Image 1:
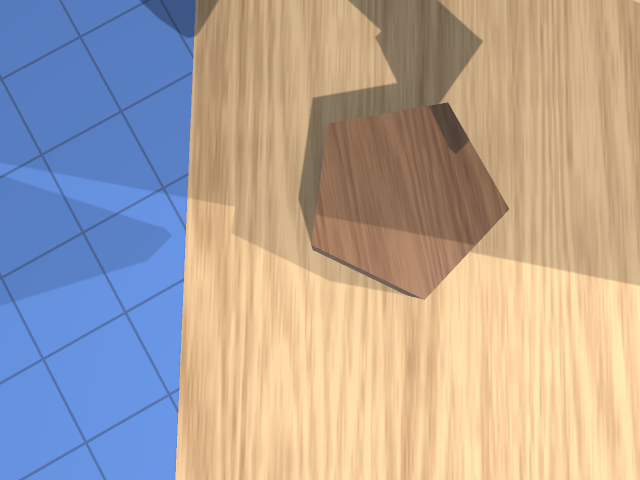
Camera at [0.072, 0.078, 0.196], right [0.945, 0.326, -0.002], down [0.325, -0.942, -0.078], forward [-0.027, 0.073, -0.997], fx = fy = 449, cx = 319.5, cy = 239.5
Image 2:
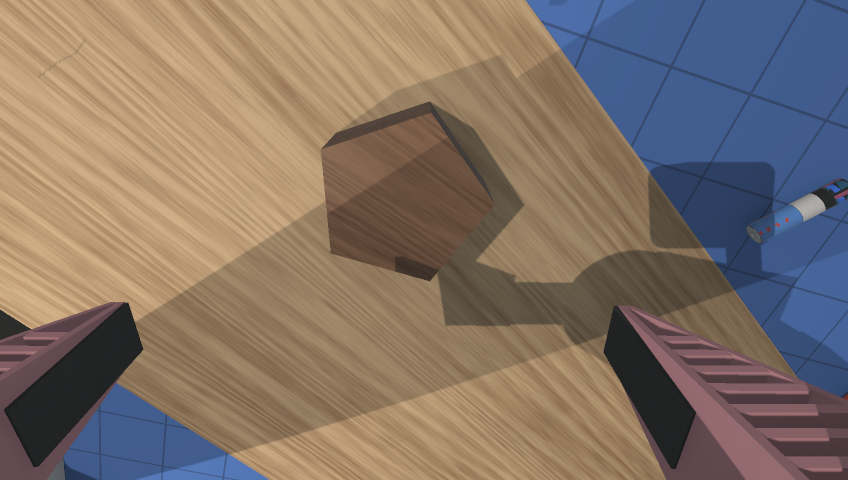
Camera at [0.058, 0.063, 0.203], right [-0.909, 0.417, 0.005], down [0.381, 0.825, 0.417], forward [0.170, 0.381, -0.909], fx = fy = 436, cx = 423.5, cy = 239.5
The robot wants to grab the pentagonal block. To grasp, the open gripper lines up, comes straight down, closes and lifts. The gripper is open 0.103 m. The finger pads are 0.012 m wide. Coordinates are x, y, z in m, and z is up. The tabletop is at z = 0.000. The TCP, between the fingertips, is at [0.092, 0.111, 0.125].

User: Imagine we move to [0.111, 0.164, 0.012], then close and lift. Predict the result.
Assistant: The fingers miss it, and close on air.

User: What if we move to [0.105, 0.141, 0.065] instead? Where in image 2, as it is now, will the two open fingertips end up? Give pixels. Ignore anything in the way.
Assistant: [257, 303] and [531, 305]

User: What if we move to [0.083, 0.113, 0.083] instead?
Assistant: [246, 241] and [584, 244]

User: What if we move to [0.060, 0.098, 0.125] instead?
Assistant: [222, 224] and [747, 228]

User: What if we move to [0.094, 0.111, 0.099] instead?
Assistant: [184, 274] and [563, 276]

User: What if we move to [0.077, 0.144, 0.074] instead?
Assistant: [321, 295] and [618, 297]
